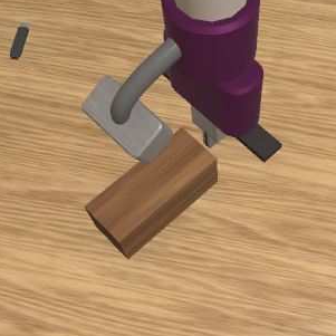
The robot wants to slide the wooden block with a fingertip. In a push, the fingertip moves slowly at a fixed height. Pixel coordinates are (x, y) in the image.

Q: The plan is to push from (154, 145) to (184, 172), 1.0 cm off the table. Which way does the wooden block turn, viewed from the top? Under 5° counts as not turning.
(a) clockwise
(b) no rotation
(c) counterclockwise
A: a
